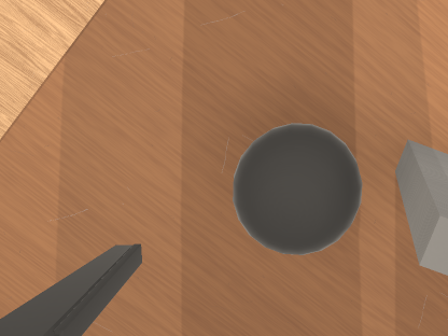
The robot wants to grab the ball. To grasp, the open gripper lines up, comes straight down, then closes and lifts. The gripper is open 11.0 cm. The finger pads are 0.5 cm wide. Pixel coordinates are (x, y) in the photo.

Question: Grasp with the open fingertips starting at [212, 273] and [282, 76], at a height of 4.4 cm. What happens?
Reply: It slips out as the fingers close.
